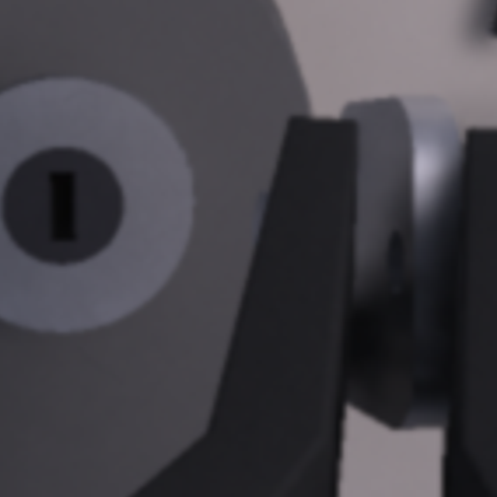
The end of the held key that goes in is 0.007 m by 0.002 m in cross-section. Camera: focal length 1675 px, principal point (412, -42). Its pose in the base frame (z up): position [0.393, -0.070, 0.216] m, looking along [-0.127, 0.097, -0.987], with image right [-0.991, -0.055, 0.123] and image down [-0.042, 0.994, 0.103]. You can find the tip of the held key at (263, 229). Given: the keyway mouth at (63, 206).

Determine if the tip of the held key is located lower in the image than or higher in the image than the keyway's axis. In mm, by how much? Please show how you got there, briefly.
Tip at (263, 229), keyway at (63, 206)
Gap along the axis ≈ 30.0 mm
Pushed straight in, it lands at (253, 156)
Its miss has a component of 43.8 px up in the image
Scale that way ≈ 9.12 px/mm
Offset = 43.8 / 9.12 = 4.8 mm
So: 4.8 mm higher

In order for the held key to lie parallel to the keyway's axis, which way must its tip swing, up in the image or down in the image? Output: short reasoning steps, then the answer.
Tip at (263, 229)
50 mm back along its center line: (425, 263)
If it were straight, that would be at (291, 445)
The difference has a component of 166.0 px up in the image
At about 15.77 px/mm, that's 166.0 / 15.77 = 10.5 mm
Its rear end leans asin(10.5 / 50) = 12° that way, so its tip points down in the image
So: up

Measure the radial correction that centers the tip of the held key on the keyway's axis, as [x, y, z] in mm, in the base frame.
[20.1, 5.9, 0.0]

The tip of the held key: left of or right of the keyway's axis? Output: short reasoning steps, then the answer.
Tip at (263, 229), keyway at (63, 206)
Gap along the axis ≈ 30.0 mm
Pushed straight in, it lands at (253, 156)
Its miss has a component of 191.6 px right
Scale that way ≈ 9.4 px/mm
Offset = 191.6 / 9.4 = 20.4 mm
So: right

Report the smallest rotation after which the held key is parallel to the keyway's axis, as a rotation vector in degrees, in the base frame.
[-13, 9, 0]
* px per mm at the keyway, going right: 9.5
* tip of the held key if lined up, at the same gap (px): (34, 289)
